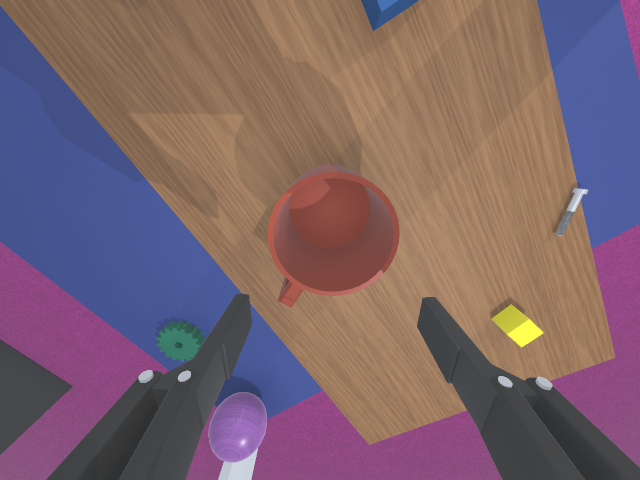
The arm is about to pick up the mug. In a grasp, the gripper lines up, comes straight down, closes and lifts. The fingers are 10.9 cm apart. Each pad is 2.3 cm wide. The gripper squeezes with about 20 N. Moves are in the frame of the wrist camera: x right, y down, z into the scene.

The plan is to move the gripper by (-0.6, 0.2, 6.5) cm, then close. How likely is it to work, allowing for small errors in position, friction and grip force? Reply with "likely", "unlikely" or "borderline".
borderline
